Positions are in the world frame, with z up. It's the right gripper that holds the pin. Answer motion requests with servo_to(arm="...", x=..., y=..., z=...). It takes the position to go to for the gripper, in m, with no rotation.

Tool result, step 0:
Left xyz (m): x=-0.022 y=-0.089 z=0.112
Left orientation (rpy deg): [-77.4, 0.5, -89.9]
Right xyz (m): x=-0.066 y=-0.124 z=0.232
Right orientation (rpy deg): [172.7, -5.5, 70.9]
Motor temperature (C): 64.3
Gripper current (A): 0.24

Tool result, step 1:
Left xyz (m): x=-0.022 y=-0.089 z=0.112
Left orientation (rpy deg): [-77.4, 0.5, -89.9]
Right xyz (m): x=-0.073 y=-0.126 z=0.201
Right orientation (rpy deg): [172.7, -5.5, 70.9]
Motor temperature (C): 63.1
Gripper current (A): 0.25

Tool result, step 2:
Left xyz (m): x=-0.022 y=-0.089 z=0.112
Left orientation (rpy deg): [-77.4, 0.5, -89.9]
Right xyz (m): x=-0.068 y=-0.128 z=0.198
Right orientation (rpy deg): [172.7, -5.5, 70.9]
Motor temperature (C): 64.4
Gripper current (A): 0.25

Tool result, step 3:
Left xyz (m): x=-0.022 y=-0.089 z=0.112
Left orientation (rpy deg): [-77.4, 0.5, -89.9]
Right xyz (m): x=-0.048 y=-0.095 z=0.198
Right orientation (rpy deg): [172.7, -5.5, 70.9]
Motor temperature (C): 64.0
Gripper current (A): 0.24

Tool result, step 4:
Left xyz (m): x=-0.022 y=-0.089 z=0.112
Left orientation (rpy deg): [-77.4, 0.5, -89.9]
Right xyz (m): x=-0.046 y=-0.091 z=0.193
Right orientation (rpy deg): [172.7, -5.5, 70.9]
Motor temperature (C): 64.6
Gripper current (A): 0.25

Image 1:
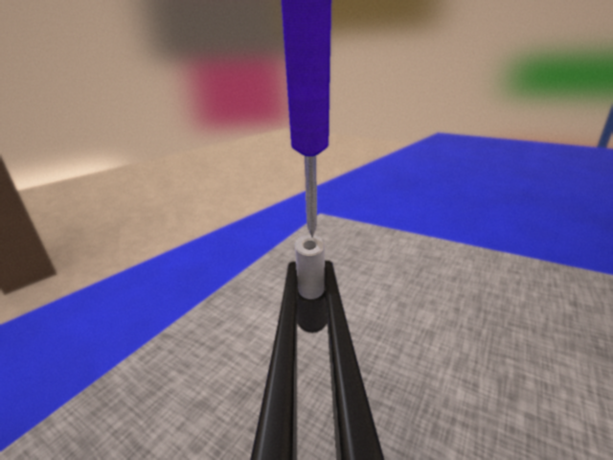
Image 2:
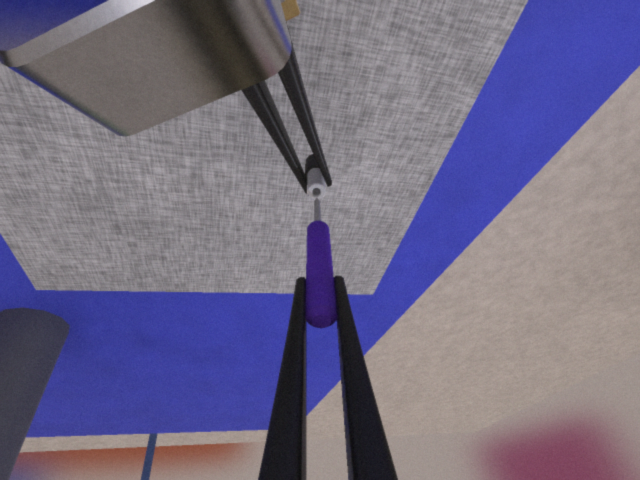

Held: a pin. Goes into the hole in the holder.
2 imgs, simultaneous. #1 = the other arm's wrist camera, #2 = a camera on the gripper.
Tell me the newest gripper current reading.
0.25 A
